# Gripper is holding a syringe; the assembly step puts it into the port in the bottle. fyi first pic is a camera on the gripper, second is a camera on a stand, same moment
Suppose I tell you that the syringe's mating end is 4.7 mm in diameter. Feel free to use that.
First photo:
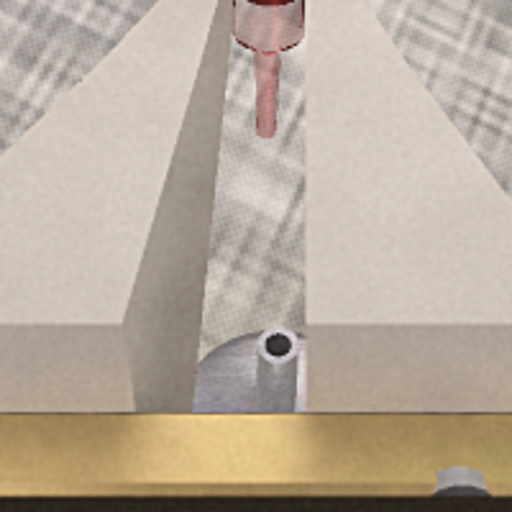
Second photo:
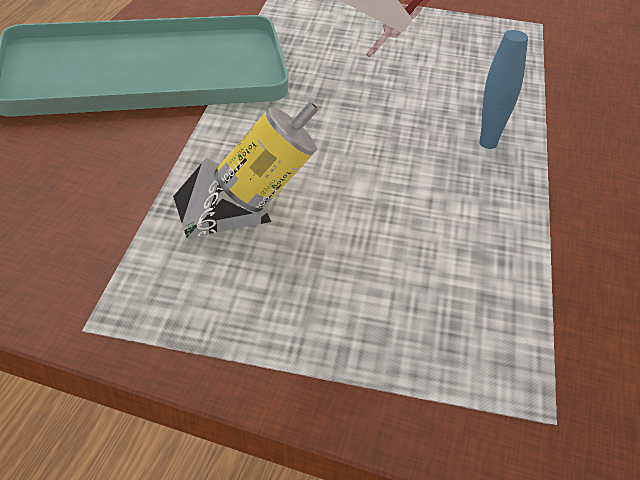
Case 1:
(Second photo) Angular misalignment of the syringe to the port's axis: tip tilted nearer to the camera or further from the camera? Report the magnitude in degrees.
0 deg
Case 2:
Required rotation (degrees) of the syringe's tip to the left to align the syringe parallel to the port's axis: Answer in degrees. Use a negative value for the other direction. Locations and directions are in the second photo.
0
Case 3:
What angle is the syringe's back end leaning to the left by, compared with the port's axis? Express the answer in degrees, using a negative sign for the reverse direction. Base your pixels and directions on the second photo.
0
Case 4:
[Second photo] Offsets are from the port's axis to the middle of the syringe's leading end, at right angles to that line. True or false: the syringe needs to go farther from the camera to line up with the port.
False
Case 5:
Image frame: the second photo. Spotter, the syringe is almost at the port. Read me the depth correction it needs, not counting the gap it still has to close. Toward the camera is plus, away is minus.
+6.9 mm
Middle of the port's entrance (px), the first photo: (278, 344)
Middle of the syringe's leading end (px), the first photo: (265, 132)
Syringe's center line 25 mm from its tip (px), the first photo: (268, 19)
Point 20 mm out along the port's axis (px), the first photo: (280, 277)
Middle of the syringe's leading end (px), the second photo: (367, 55)
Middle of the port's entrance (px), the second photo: (314, 105)
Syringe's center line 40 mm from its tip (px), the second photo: (407, 11)
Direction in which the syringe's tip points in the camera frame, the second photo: [-0.66, 0.67, 0.34]
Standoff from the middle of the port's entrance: 50.5 mm
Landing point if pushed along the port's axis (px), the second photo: (320, 108)
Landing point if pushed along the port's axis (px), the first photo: (261, 315)
